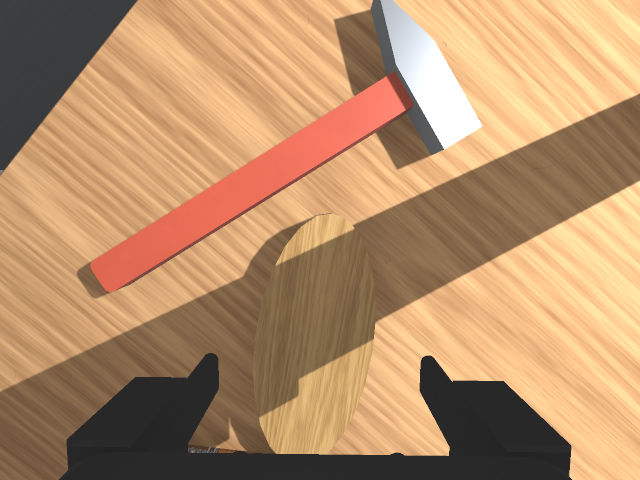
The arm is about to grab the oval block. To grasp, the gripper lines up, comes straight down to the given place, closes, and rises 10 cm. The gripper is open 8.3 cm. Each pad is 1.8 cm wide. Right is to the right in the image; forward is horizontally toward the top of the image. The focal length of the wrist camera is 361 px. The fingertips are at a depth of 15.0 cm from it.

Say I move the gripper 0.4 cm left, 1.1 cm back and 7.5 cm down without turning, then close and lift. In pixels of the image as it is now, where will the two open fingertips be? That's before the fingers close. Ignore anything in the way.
(247, 334) and (379, 335)

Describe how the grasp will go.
It's held firmly, and lifts cleanly.
